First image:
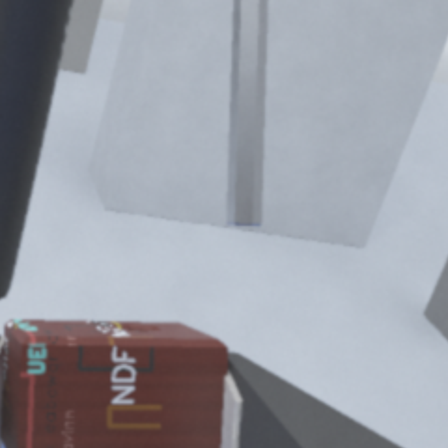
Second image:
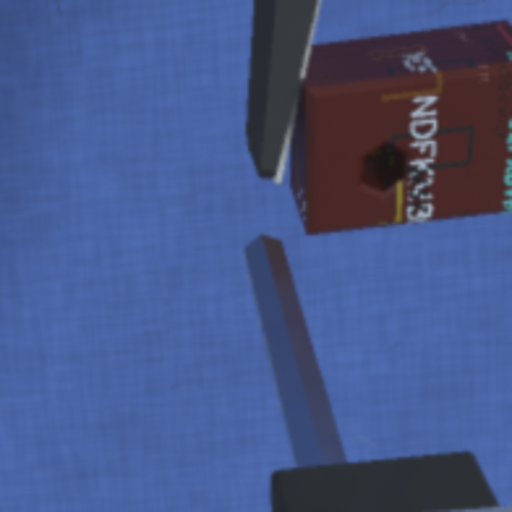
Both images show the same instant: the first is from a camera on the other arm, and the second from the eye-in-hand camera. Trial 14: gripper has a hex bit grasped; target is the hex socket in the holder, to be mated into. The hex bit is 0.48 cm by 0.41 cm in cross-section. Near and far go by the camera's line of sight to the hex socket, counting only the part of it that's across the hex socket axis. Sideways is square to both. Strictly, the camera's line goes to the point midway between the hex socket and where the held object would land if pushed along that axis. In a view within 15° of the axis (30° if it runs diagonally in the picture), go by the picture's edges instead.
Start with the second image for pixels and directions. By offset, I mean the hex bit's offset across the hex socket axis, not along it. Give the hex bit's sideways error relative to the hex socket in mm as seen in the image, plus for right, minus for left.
-15.2 mm
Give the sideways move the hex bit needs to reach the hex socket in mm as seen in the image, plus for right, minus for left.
+15.2 mm
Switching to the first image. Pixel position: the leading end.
[243, 225]
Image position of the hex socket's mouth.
[136, 327]
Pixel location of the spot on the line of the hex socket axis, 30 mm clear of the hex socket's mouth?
[144, 100]
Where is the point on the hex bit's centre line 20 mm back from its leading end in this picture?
[248, 81]
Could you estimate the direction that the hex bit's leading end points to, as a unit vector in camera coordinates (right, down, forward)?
[-0.04, 1.00, -0.04]
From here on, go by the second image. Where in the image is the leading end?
[263, 253]
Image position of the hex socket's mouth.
[384, 170]
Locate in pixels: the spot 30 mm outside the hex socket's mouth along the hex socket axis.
[437, 280]
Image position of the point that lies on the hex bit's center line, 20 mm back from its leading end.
[285, 335]
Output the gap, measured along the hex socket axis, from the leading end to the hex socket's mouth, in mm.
13.9
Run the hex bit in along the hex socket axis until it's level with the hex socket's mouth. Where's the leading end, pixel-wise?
[250, 204]
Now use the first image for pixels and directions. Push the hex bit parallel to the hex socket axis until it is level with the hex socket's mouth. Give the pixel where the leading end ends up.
[240, 327]
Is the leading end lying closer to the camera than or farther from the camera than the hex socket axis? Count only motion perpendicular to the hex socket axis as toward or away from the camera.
farther
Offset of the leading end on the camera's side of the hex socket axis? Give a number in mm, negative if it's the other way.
-7.1
